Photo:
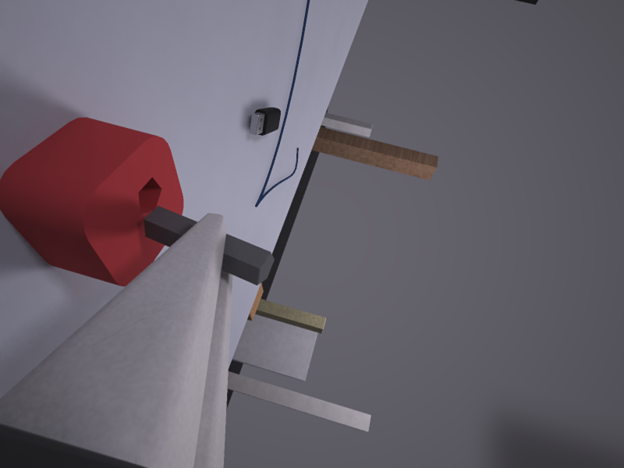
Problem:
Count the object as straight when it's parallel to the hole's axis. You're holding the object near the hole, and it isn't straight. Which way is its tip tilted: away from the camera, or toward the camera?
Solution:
away

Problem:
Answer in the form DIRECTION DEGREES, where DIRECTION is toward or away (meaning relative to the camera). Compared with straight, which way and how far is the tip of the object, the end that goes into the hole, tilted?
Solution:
away 7

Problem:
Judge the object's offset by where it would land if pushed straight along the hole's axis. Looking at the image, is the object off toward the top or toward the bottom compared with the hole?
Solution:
It's off toward the bottom of the image.

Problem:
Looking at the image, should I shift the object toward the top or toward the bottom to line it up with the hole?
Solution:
Shift it toward the top of the image.

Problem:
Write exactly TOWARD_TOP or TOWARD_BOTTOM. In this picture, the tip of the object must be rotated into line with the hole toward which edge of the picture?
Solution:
TOWARD_BOTTOM

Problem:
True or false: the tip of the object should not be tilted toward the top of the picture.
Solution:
True

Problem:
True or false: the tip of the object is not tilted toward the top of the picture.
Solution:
False

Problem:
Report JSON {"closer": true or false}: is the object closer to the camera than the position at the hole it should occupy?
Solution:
{"closer": false}

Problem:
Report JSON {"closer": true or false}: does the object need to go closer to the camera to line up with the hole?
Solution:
{"closer": true}

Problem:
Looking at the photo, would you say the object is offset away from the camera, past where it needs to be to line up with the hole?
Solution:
Yes
